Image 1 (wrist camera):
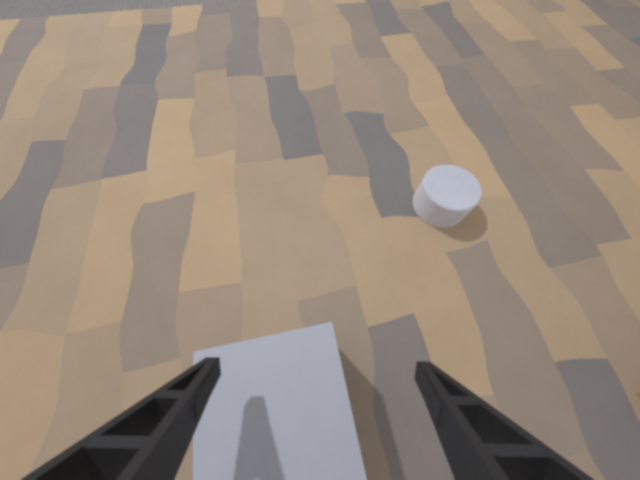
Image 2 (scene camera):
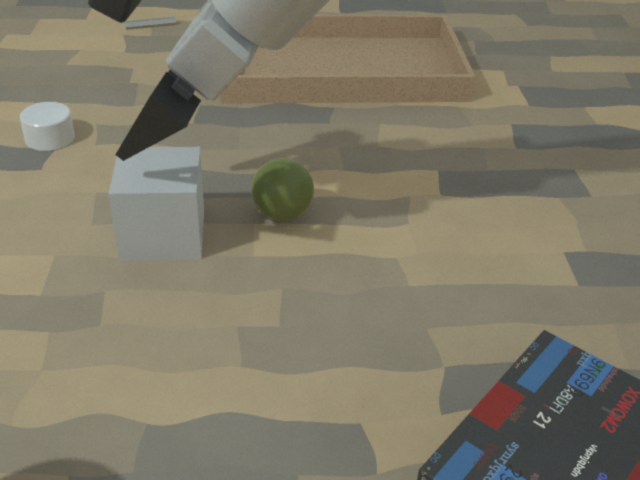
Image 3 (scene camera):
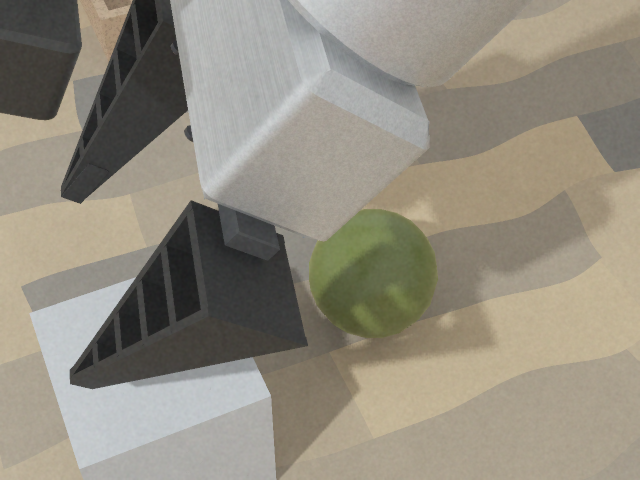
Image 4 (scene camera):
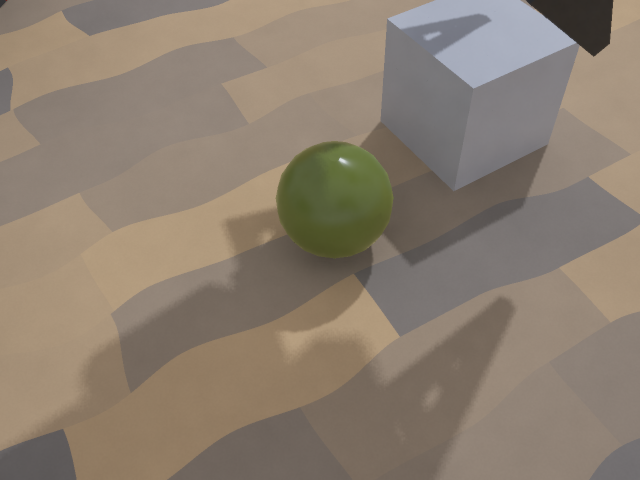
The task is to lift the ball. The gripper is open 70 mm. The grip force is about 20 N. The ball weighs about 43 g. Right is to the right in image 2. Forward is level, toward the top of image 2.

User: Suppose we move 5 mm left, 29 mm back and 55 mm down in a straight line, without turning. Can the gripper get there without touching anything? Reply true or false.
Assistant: false
